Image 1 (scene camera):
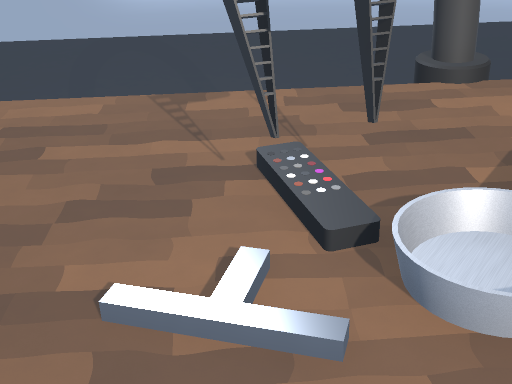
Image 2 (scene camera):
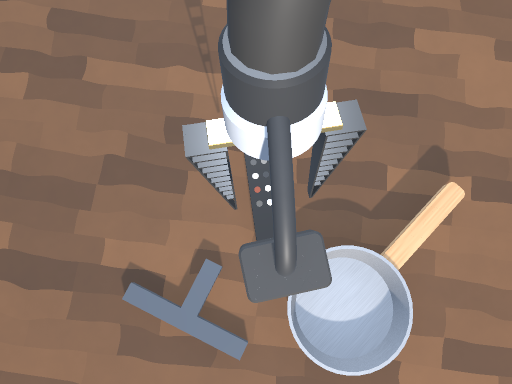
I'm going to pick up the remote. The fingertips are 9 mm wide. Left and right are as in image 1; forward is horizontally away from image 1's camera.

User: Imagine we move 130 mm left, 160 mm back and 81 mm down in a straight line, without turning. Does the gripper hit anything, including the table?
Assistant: Yes.
